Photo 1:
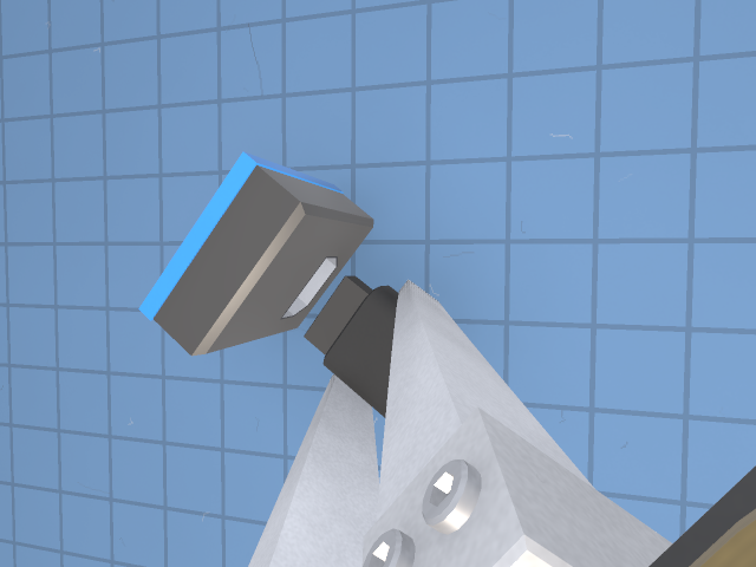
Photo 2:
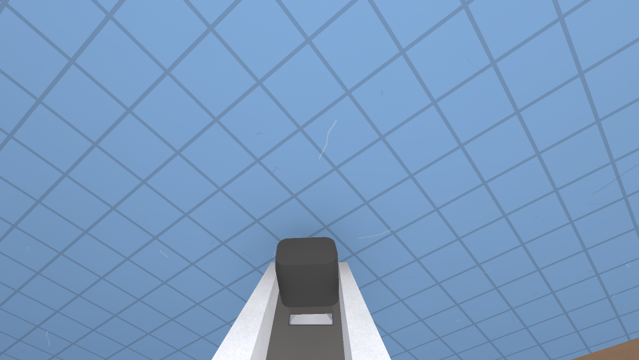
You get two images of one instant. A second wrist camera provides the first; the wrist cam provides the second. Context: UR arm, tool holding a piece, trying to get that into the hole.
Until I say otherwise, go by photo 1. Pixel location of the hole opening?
(312,287)
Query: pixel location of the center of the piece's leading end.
(332,305)
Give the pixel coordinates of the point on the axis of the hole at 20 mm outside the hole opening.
(364,332)
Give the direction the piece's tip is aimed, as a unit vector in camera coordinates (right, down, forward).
[-0.76, -0.60, 0.25]
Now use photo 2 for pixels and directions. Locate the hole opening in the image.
(311,312)
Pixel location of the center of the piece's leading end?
(311,303)
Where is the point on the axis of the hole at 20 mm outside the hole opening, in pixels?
(310,287)
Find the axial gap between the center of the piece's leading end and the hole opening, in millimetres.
8
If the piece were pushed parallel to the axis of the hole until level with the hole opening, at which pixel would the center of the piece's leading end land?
(311,312)
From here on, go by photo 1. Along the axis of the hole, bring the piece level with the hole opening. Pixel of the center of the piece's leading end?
(312,287)
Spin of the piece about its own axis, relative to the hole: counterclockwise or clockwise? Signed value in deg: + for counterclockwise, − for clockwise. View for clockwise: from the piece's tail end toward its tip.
0
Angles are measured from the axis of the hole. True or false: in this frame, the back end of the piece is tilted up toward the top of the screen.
True
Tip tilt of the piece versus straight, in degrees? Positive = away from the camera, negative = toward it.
+4°
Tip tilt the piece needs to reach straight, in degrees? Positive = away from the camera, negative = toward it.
-4°
